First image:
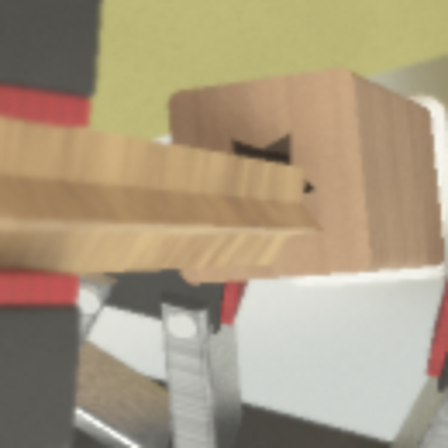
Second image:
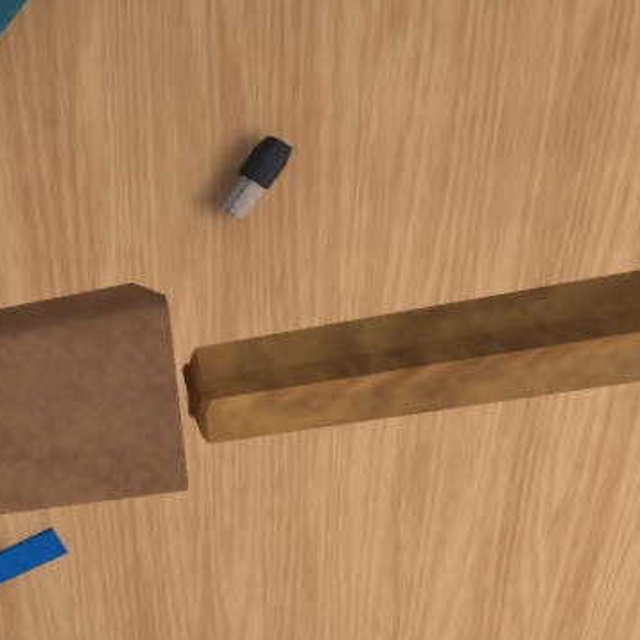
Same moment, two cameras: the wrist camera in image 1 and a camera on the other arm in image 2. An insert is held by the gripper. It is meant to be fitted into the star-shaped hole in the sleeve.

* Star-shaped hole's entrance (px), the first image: (264, 178)
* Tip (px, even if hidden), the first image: (275, 211)
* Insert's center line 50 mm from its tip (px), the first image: (72, 195)
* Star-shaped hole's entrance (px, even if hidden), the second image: (156, 377)
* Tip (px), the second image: (192, 395)
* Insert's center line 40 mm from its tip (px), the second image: (597, 330)
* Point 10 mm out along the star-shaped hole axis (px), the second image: (243, 363)
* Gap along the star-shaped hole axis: 3.0 mm
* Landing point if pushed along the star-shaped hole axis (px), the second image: (165, 399)
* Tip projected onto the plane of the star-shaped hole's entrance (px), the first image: (283, 211)
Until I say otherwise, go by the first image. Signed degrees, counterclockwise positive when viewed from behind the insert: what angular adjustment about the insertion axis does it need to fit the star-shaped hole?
+7.9
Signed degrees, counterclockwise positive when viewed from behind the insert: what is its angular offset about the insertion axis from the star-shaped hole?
-7.9
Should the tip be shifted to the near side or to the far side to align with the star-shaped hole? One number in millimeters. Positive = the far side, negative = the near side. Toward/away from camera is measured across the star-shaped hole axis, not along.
2.7
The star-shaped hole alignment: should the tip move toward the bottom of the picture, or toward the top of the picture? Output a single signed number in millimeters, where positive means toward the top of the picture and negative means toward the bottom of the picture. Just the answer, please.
3.5
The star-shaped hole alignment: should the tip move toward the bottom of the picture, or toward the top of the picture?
Up
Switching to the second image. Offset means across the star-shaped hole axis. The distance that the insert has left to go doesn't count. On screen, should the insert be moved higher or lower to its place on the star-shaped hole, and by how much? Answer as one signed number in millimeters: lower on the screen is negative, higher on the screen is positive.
+2.8 mm
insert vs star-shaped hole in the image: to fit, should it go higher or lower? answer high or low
high
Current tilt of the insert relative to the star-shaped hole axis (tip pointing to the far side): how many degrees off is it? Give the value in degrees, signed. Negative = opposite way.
0.1
